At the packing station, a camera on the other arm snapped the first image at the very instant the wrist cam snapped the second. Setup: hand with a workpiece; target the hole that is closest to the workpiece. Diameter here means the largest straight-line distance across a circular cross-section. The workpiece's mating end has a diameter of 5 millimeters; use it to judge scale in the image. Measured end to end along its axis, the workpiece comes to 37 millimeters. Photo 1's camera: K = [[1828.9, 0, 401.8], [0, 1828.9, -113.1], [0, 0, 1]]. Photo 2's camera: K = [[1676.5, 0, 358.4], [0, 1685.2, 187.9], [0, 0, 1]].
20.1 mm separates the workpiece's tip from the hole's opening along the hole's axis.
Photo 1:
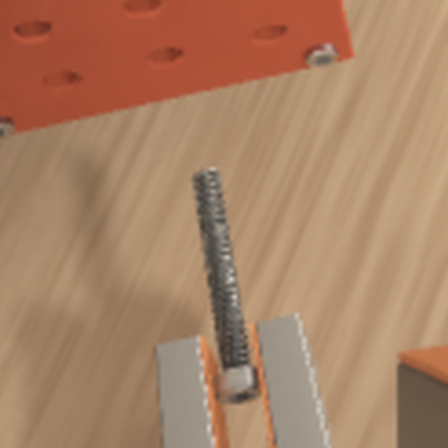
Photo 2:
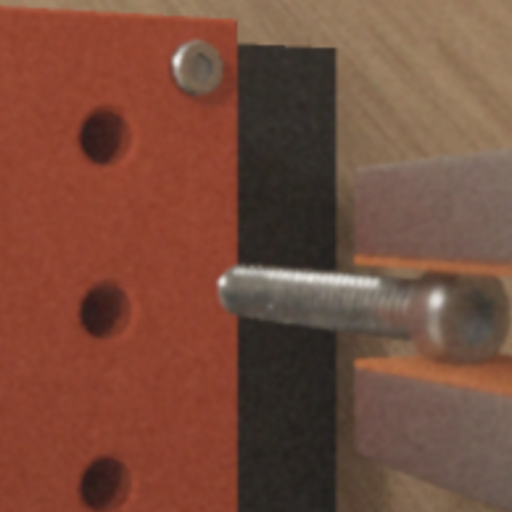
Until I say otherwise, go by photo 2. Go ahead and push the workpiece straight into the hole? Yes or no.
No. Shift the workpiece 3.9 mm down in the image and 4.3 mm towards the camera. Then guide it straight in.
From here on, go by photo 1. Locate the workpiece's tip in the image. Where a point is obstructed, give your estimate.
(206, 174)
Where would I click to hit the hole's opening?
(165, 58)
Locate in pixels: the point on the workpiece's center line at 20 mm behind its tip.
(224, 290)
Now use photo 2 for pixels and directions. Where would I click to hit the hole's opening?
(108, 312)
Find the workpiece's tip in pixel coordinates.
(240, 290)
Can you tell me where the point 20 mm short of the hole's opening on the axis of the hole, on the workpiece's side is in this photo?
(192, 325)
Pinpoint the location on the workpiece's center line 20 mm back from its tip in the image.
(352, 303)
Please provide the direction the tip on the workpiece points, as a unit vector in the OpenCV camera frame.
[-0.53, 0.00, 0.85]
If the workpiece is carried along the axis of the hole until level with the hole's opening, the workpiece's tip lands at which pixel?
(152, 280)
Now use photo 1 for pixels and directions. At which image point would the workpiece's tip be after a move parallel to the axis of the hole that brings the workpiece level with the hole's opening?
(189, 67)
